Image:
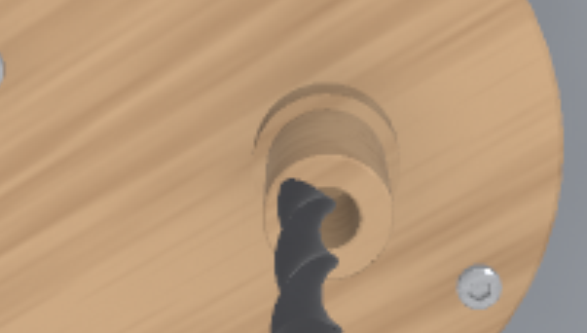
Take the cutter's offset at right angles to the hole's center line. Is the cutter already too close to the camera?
Yes
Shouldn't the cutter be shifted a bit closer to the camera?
No
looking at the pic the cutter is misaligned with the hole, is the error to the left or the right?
to the left
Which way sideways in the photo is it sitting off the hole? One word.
left
